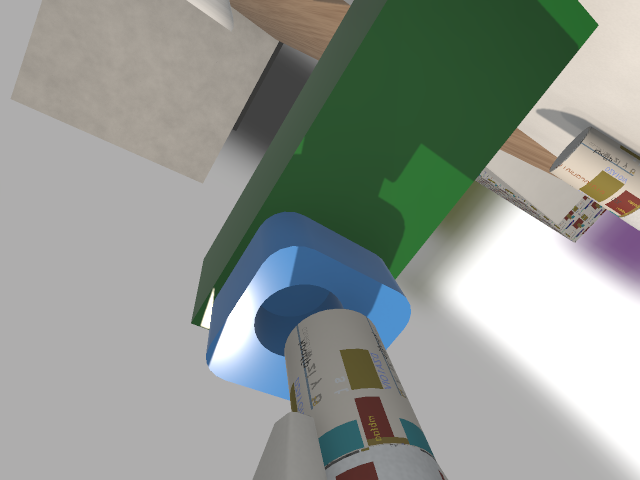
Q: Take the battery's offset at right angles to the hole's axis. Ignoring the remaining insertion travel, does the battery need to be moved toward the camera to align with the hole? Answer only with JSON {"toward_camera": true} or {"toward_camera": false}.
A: {"toward_camera": true}
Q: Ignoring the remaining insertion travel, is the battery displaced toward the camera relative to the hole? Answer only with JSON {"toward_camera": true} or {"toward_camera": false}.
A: {"toward_camera": false}
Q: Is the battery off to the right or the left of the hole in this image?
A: The right
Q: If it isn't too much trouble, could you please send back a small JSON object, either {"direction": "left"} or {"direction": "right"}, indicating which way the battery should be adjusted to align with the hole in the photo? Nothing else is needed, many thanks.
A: {"direction": "left"}
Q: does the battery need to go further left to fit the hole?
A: yes
